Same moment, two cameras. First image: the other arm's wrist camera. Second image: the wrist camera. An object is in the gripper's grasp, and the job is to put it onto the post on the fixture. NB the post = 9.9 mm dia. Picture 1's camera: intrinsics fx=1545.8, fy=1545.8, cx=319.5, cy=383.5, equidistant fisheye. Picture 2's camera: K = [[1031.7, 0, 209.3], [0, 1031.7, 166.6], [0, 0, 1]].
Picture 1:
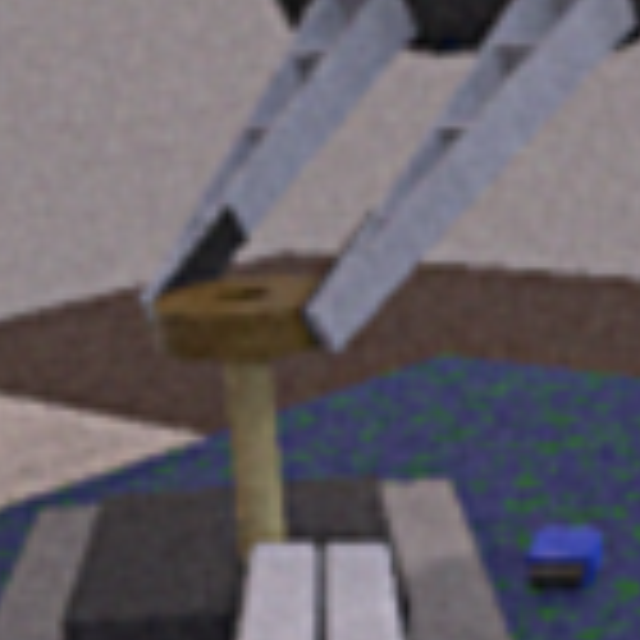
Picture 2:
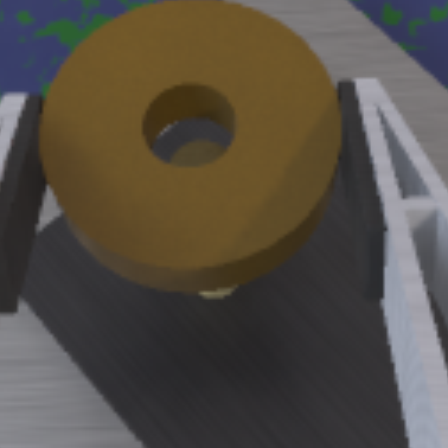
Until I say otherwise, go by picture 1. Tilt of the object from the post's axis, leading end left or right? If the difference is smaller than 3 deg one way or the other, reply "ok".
ok
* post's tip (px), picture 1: (246, 361)
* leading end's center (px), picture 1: (247, 340)
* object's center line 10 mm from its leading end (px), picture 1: (243, 295)
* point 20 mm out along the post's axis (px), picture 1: (239, 270)
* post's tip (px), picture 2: (201, 171)
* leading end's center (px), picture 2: (194, 157)
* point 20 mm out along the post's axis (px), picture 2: (192, 108)
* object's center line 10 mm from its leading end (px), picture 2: (189, 124)
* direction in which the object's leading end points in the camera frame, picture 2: [0.05, 0.42, 0.91]
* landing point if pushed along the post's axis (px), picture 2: (196, 171)
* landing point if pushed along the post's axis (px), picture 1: (249, 361)
